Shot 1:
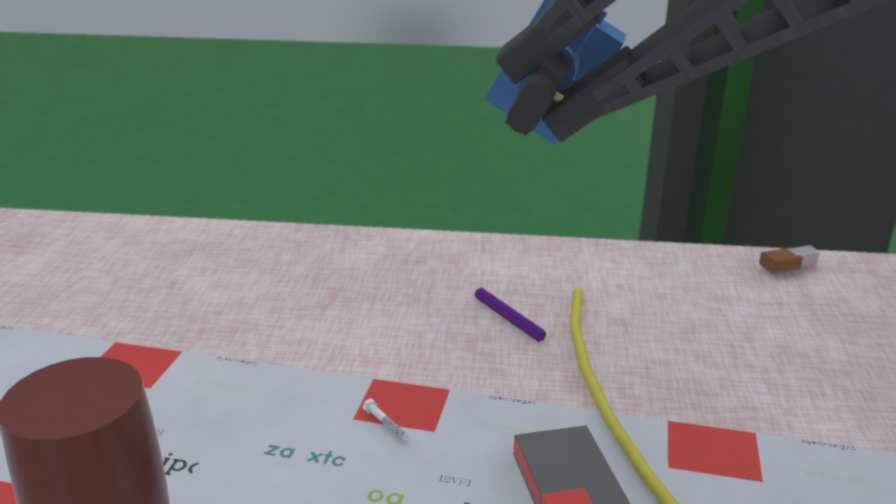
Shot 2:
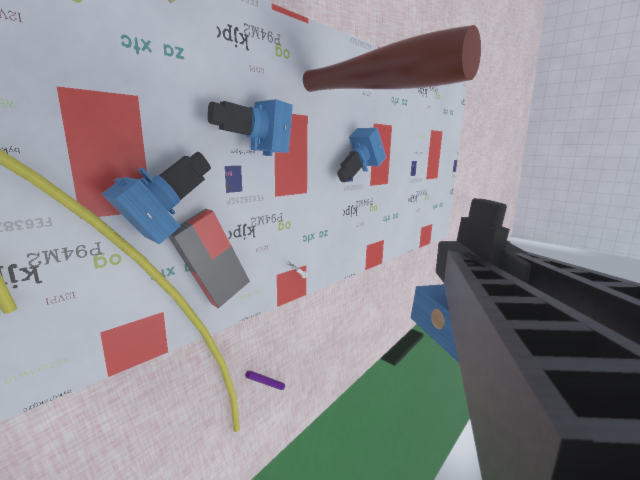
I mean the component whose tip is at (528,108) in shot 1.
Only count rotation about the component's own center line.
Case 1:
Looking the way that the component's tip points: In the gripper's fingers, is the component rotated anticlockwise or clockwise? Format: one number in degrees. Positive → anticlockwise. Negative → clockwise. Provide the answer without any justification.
-21
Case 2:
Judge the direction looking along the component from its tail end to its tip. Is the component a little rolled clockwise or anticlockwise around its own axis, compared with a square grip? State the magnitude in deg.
clockwise, 21°
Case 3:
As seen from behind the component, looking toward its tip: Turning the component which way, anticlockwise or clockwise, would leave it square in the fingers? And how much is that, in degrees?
anticlockwise, 21°
